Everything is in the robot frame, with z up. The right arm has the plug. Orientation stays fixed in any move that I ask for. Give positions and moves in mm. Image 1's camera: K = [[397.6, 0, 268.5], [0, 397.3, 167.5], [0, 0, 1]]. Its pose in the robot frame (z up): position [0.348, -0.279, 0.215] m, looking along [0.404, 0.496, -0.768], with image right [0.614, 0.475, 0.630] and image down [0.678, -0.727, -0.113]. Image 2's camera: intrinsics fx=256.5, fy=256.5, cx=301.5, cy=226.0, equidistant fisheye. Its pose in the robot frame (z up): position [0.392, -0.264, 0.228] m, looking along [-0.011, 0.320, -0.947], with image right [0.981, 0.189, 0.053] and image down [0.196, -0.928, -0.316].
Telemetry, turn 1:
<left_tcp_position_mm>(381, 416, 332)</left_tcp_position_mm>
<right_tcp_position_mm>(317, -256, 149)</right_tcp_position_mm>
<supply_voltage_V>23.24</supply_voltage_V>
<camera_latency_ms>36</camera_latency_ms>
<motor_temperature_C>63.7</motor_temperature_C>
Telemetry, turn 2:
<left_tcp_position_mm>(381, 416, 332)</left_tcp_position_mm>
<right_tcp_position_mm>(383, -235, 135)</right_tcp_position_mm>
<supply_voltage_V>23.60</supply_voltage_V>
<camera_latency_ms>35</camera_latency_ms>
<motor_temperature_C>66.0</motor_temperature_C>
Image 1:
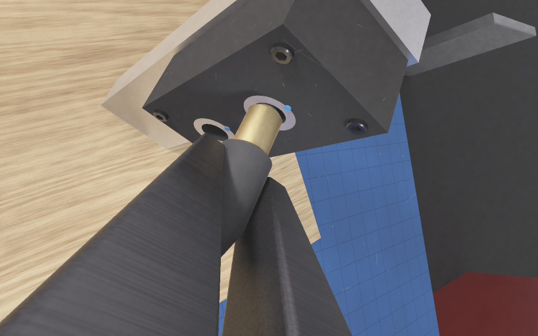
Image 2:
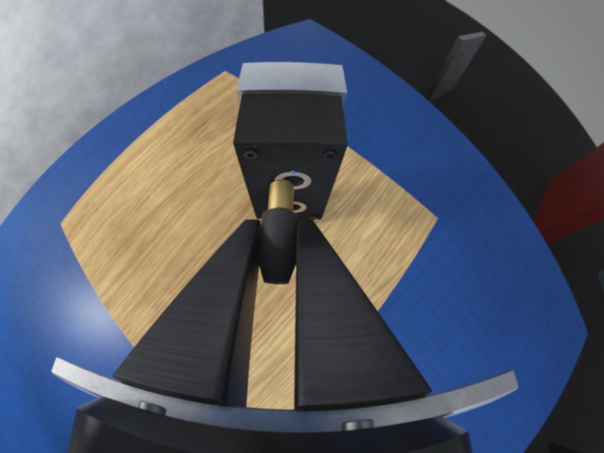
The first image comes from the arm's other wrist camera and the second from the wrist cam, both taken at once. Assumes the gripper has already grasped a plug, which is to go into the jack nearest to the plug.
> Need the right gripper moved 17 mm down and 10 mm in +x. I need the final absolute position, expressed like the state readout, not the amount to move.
(393, -235, 118)

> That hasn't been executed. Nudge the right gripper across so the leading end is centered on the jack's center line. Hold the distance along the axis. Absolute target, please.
(387, -234, 129)
